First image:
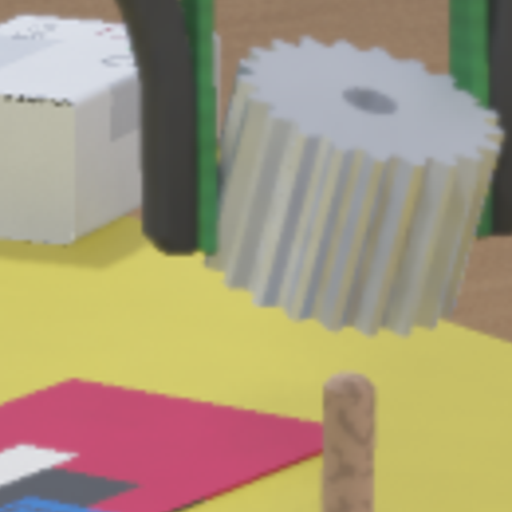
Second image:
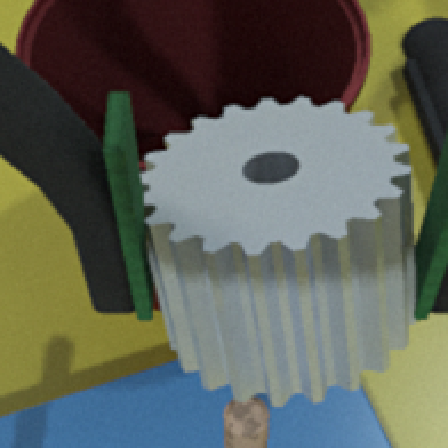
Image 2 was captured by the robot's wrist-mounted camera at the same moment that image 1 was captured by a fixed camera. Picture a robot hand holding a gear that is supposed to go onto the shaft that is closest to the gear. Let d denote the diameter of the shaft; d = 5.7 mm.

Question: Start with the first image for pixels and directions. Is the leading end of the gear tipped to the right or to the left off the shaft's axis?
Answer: left
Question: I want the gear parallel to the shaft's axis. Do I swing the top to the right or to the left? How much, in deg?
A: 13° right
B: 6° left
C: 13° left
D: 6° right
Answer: C
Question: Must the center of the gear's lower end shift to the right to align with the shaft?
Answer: yes
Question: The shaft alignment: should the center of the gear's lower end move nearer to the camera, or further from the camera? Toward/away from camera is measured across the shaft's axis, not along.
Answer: further
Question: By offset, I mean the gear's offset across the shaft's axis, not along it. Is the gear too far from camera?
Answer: No
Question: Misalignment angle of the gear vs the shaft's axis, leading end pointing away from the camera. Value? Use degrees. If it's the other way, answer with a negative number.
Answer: 13
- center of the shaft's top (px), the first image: [349, 376]
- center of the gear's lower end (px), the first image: [324, 268]
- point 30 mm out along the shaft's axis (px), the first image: [352, 104]
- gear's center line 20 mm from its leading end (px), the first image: [369, 103]
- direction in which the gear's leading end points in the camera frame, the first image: [-0.20, 0.92, 0.34]
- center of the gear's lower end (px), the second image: [291, 314]
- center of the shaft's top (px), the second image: [246, 411]
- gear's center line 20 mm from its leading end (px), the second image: [271, 169]
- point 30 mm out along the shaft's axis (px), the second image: [247, 276]
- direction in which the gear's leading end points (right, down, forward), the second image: [0.14, 0.74, 0.66]
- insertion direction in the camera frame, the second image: [0.00, 0.53, 0.85]
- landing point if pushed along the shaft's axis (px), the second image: [287, 370]
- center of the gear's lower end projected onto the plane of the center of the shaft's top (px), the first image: [323, 392]
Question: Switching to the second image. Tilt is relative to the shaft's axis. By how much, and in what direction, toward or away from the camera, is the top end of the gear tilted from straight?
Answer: 16° away from the camera
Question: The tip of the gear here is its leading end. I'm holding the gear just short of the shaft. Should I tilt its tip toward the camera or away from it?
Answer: Away from the camera.
